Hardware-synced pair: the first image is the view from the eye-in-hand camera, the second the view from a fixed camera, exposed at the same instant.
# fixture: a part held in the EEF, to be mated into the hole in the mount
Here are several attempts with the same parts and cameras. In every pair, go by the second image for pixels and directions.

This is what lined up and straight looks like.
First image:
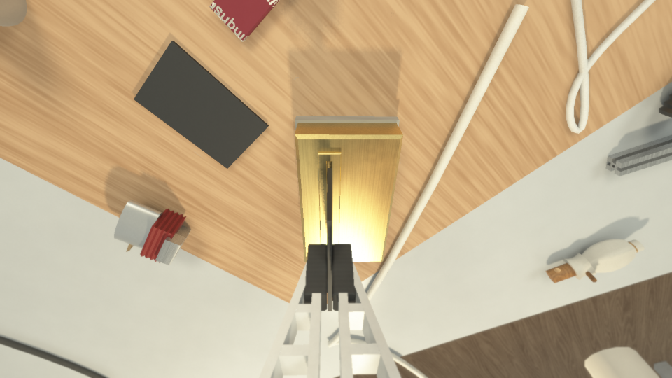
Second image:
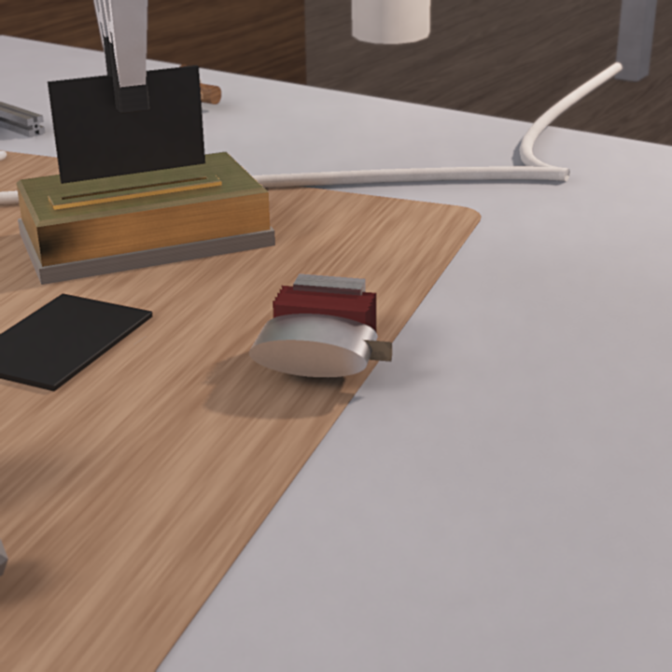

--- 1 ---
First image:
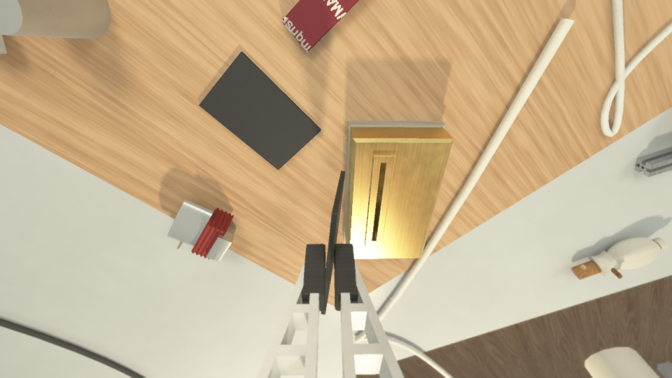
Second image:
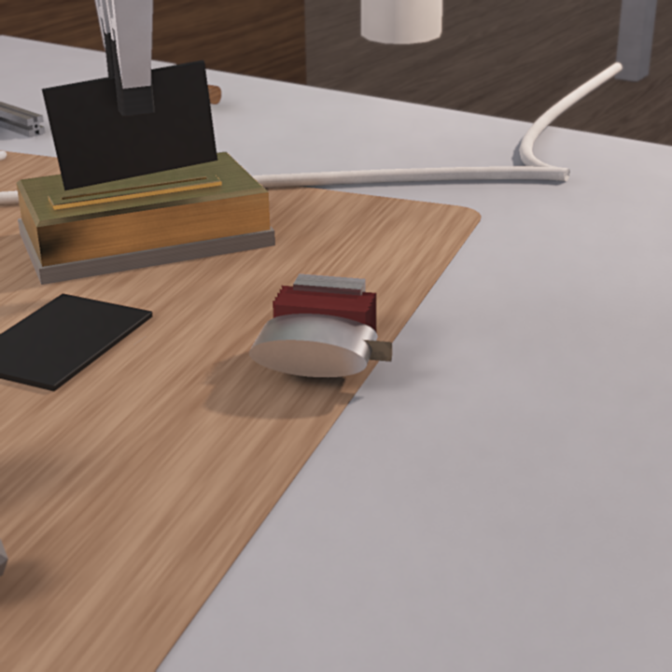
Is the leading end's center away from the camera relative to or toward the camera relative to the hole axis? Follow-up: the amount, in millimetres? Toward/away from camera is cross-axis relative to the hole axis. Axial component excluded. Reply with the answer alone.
25.4 mm toward
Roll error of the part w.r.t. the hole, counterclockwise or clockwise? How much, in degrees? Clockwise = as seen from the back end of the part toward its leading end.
5° clockwise
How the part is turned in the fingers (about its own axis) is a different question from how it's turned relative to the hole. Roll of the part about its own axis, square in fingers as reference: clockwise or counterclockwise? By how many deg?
5° clockwise
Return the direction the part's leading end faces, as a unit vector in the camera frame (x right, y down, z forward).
[0.06, 0.80, 0.59]
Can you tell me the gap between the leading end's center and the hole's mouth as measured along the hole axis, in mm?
14.1

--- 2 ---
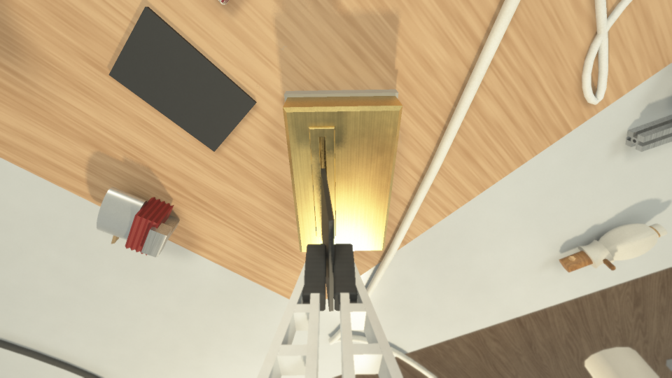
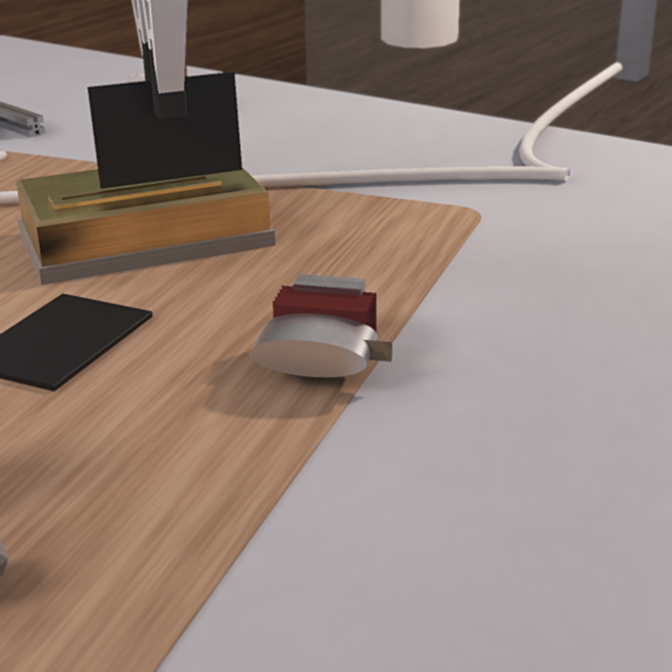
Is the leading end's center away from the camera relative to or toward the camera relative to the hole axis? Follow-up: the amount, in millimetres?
2.5 mm away
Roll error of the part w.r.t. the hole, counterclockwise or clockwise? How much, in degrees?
1° clockwise
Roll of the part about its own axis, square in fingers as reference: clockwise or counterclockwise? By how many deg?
0°
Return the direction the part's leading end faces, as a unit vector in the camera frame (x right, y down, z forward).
[0.05, 0.93, 0.37]
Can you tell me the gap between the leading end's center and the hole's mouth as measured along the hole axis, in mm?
1.8
